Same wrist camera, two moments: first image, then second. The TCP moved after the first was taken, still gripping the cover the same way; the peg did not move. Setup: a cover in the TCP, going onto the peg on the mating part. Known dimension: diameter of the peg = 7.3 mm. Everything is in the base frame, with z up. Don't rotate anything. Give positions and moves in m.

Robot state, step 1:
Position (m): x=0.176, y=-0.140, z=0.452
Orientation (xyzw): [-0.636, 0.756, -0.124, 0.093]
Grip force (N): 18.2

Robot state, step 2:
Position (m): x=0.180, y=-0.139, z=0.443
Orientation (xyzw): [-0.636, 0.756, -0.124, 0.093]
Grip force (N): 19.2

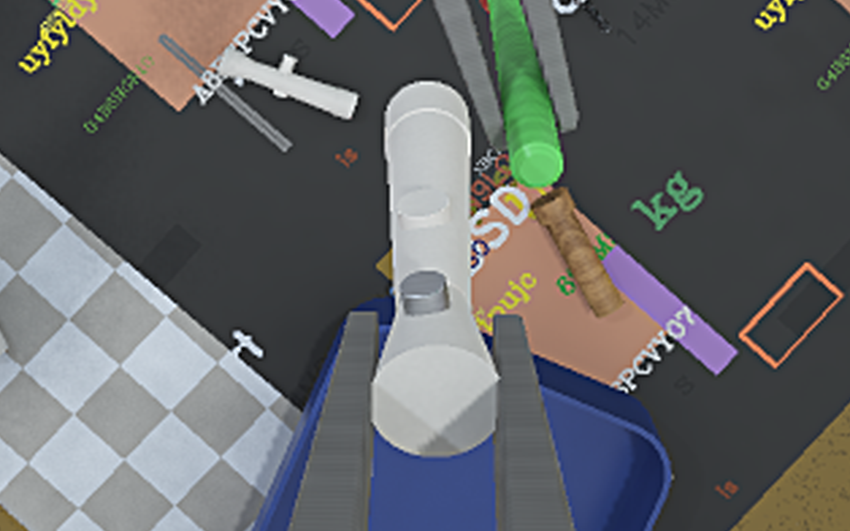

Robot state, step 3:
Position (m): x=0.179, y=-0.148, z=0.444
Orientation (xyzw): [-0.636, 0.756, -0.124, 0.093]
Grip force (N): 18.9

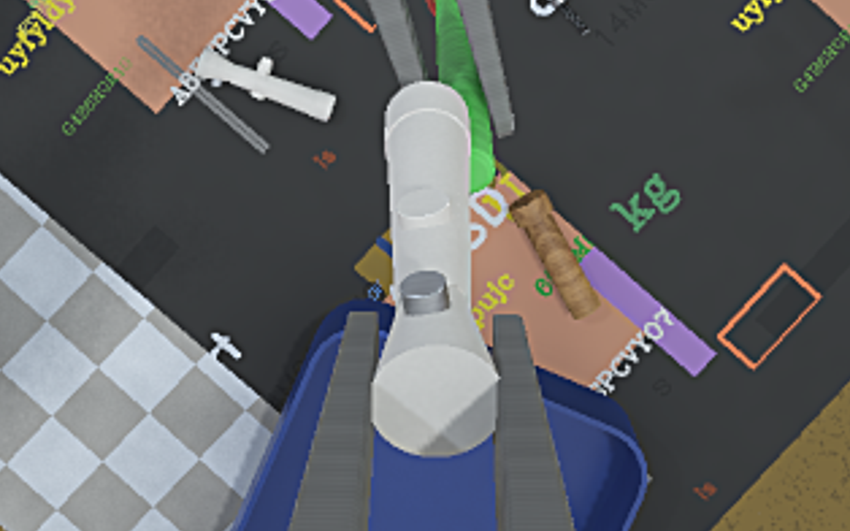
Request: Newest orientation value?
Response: [-0.636, 0.756, -0.124, 0.093]
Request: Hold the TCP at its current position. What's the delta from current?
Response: x=0.000, y=0.000, z=0.000
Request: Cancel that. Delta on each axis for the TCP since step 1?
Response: x=0.003, y=-0.008, z=-0.008
